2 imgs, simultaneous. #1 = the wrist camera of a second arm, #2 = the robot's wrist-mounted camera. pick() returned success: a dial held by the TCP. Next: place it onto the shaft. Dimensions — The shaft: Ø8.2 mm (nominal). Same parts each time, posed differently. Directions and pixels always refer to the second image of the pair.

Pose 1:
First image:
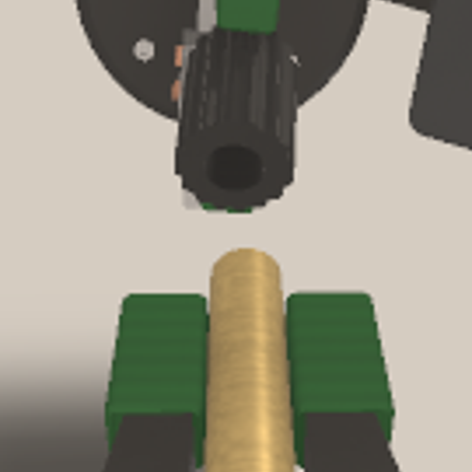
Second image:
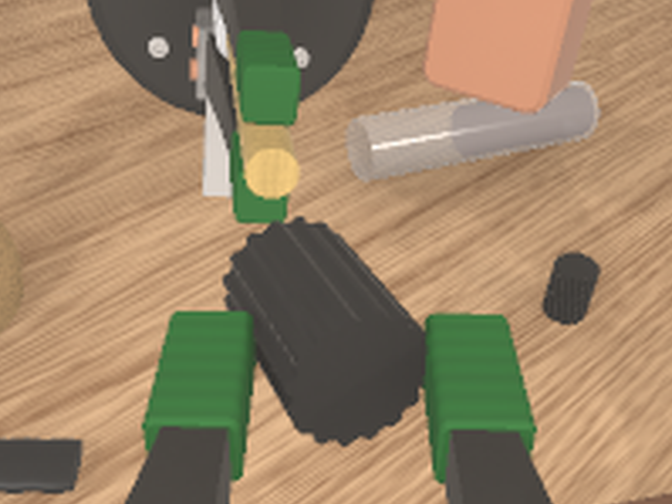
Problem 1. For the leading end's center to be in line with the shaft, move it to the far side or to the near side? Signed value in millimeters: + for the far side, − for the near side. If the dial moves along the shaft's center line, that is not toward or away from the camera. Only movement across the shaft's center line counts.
-1.1
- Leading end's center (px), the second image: (287, 278)

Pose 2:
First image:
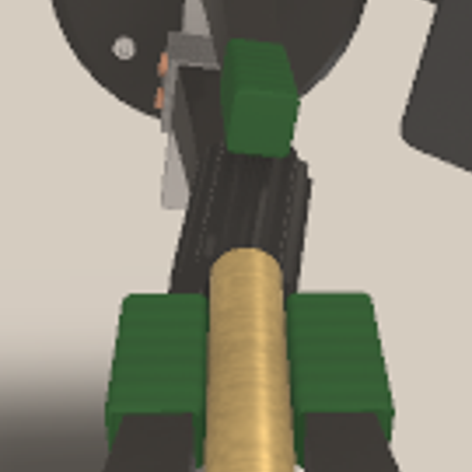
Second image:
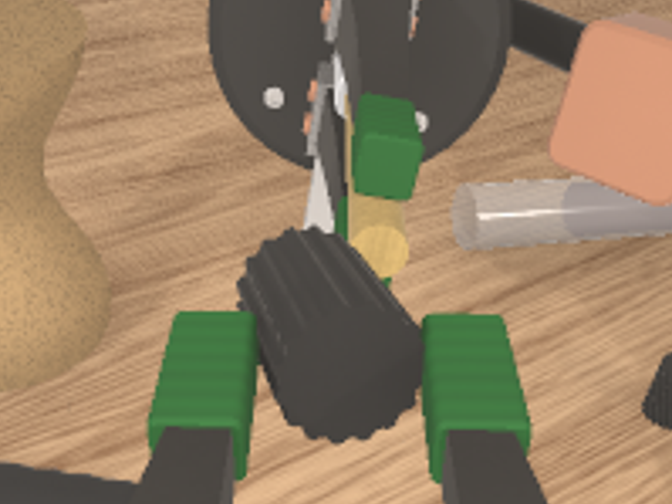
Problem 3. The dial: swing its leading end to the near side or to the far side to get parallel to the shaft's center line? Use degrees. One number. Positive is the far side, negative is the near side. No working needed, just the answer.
-6
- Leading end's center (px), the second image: (302, 288)

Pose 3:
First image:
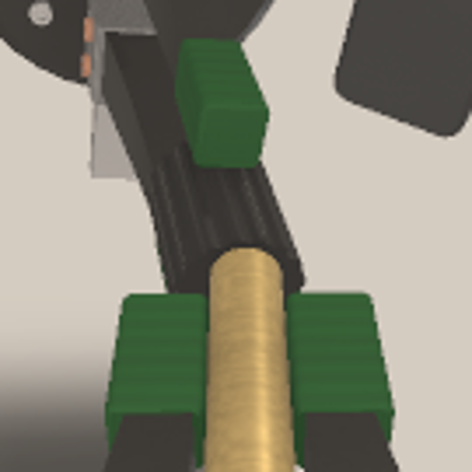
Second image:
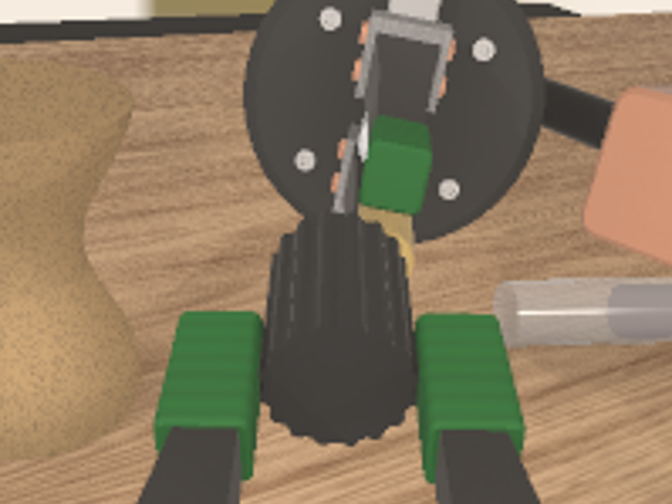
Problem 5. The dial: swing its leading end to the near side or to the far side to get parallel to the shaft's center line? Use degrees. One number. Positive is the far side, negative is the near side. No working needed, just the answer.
+12
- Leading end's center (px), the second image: (338, 270)

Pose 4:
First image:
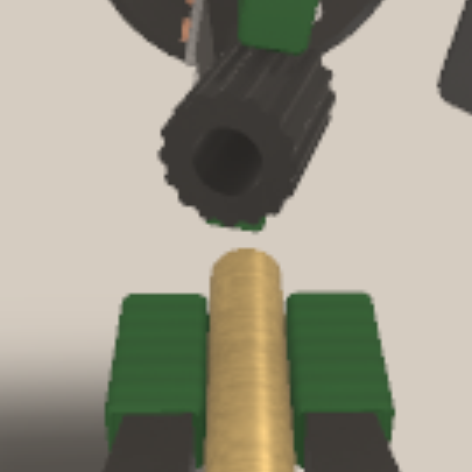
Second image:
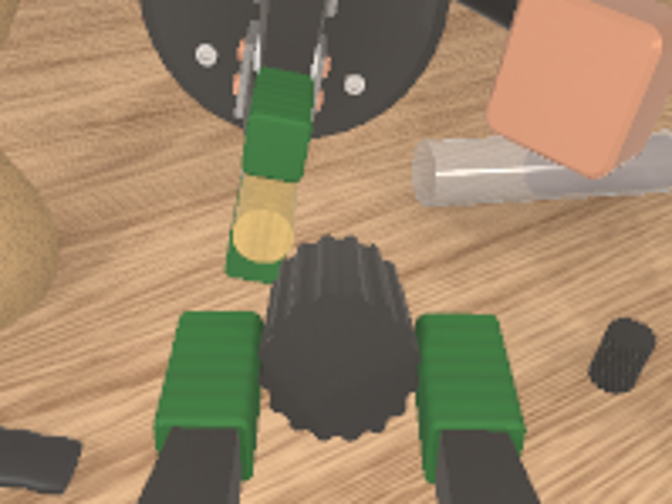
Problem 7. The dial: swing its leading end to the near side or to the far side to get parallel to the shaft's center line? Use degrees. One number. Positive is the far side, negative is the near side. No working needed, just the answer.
-16
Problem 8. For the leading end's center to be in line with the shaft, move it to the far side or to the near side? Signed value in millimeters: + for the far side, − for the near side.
-3.3
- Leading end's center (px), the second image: (336, 298)

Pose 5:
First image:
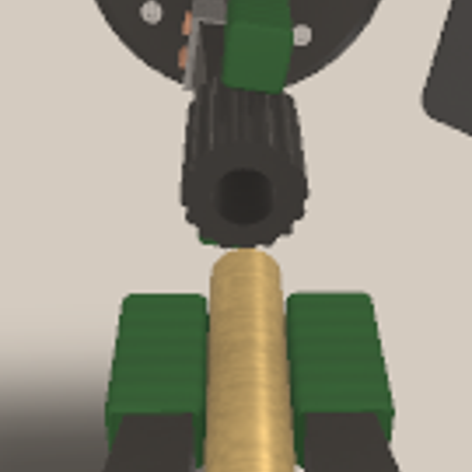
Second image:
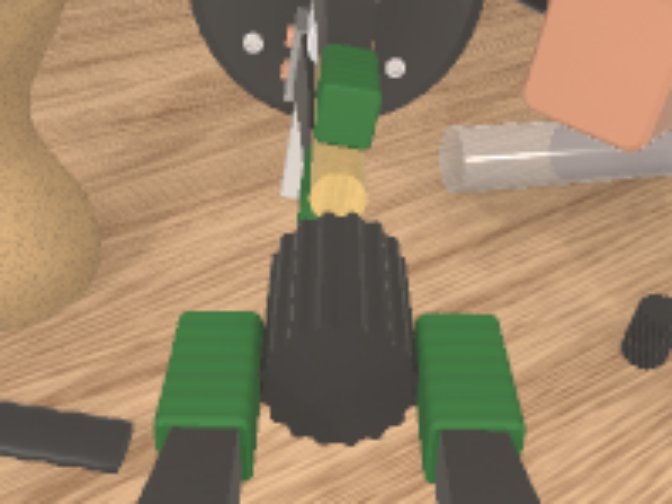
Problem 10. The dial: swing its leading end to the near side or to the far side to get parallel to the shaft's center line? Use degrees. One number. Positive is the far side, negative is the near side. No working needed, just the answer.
0
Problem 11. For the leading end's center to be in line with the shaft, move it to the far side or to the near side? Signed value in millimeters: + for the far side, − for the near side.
0.0
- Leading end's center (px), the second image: (338, 270)

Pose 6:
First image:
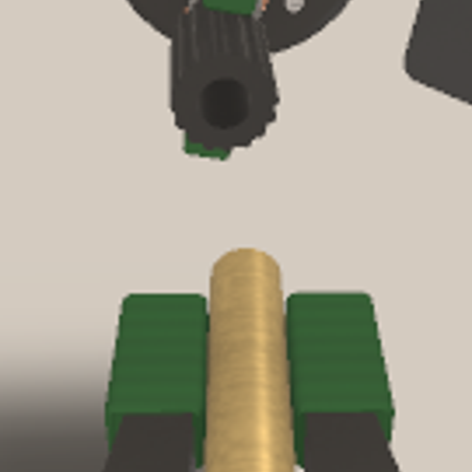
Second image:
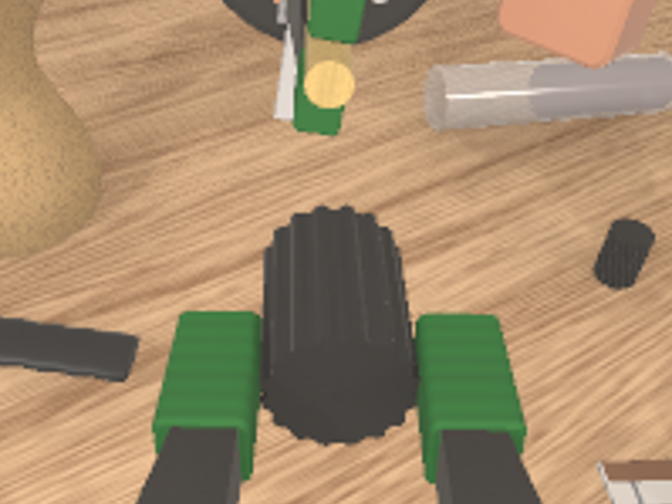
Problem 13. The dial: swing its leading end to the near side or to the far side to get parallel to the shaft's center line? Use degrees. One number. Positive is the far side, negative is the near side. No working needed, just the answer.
+4
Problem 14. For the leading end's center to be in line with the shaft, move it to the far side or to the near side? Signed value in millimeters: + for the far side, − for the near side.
-2.7
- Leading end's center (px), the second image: (332, 260)
